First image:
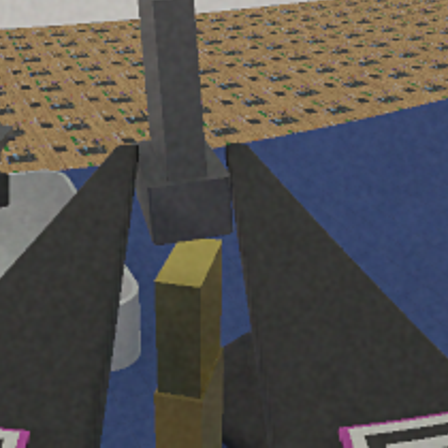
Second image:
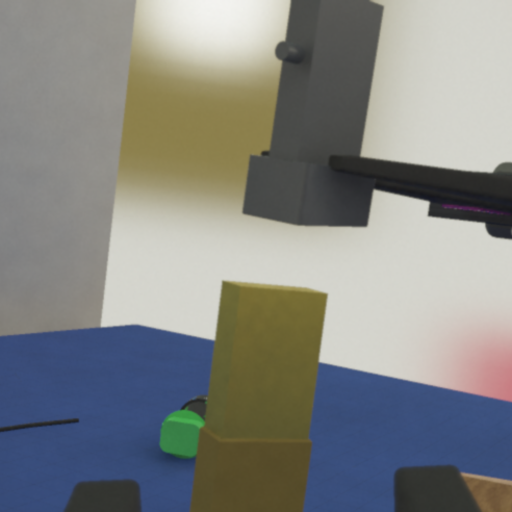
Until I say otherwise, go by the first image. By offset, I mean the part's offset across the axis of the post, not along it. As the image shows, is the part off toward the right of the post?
No
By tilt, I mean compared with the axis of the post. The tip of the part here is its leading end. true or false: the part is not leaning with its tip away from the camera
true
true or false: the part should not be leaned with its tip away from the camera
false
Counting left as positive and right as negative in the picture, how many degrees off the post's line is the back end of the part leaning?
4°
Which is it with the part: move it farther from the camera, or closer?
Move it farther from the camera, 6 mm.
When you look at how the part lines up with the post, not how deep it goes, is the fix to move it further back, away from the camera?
Yes
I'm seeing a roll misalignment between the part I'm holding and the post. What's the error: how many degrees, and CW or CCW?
26° CCW
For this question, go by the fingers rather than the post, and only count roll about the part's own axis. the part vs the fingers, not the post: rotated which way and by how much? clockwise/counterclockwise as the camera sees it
counterclockwise, 11°
